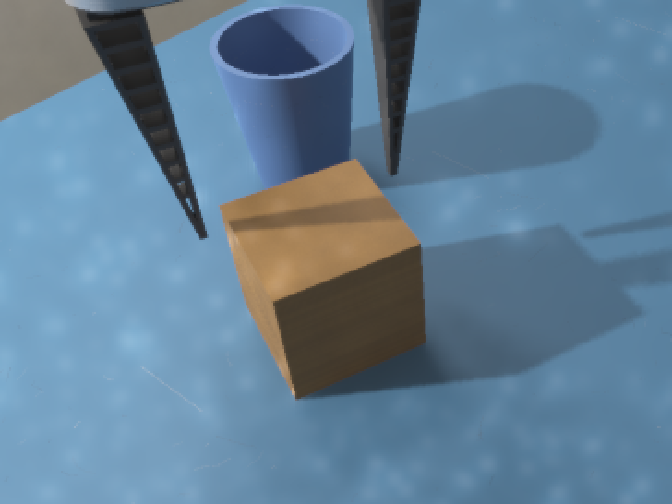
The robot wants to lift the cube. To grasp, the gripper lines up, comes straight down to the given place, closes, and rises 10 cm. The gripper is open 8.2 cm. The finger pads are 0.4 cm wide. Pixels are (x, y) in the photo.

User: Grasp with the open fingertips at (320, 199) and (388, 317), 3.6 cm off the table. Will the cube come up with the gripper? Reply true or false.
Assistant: true
